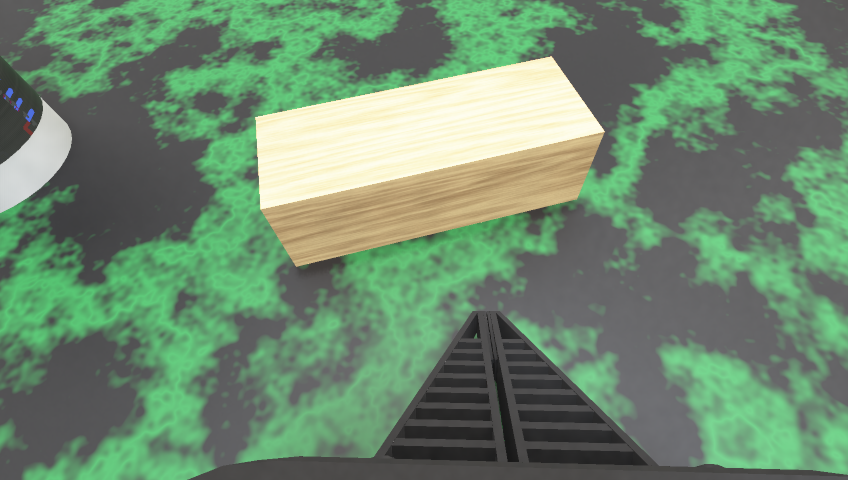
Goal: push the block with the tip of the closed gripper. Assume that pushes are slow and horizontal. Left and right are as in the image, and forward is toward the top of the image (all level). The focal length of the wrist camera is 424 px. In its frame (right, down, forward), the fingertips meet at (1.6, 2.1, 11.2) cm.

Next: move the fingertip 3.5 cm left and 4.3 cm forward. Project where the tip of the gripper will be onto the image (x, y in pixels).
(366, 197)

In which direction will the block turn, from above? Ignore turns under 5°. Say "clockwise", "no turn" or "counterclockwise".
clockwise
